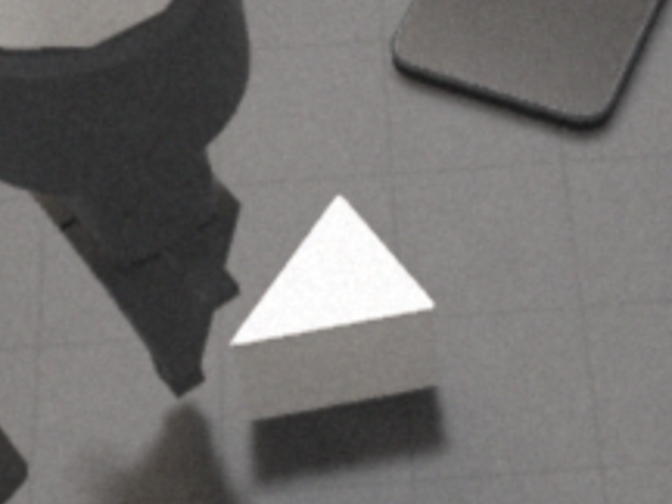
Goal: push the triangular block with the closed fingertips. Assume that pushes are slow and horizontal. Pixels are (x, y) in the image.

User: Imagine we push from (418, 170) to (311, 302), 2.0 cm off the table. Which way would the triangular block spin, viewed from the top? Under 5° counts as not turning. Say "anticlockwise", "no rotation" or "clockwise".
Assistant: anticlockwise

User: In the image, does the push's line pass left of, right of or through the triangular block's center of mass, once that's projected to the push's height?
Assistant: Left of it

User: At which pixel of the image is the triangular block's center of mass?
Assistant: (340, 322)

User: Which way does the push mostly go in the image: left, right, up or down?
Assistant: down
